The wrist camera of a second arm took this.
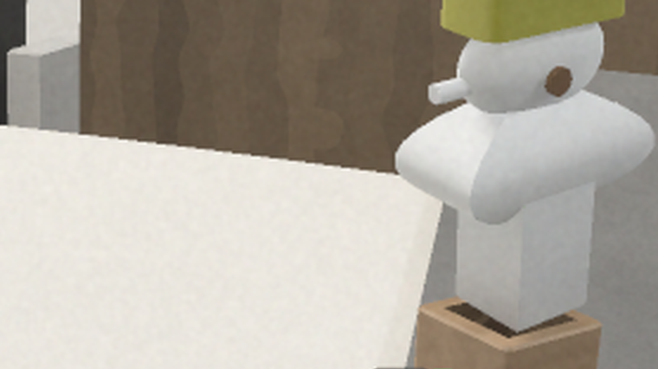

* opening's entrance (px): (510,313)
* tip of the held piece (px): (520,301)
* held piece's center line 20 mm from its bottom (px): (528,145)
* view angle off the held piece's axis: 61.4 degrees
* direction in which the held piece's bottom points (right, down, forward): [-0.04, 0.86, 0.50]
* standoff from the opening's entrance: 1.2 mm
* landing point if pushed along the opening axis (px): (519,311)
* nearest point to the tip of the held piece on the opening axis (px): (511,303)
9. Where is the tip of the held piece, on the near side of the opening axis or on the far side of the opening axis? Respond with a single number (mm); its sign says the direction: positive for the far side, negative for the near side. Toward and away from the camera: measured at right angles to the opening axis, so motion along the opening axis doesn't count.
1.1
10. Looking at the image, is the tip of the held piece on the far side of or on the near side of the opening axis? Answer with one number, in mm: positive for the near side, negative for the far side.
-1.1
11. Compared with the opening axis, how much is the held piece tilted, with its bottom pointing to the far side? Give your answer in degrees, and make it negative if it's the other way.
8.8
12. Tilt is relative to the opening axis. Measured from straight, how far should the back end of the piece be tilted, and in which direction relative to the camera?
8.8°, away from the camera
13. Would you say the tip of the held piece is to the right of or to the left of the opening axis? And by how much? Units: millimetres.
1.1 mm right
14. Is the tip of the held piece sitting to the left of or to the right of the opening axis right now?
right
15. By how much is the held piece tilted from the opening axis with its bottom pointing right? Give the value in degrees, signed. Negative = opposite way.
2.1
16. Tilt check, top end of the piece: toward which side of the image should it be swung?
Right
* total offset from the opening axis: 1.6 mm
